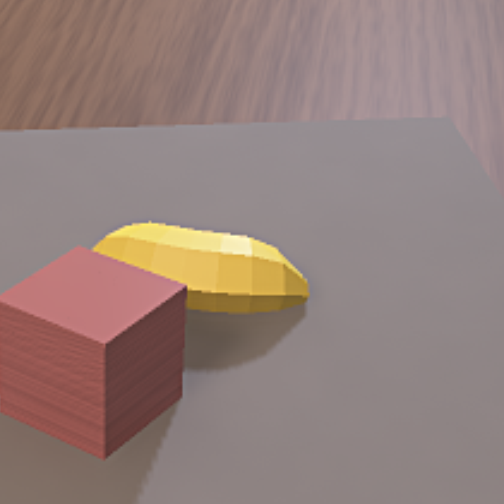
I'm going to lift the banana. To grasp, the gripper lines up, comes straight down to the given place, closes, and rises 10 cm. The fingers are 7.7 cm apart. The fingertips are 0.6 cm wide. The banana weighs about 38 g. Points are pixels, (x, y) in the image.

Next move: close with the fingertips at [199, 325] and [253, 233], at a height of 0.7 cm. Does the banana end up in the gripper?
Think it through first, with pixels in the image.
Way in: clear.
The fingers overlap it by 2.0 cm from their tips.
Width at the pads: 3.3 cm
Once gripped, the pads press on it about 10° from head-on.
Weight: about 38 g
Center of mass: [192, 268], 1.2 cm horizontally from the middle of where it's gripped
The pads can hold that.
Answer: Yes.
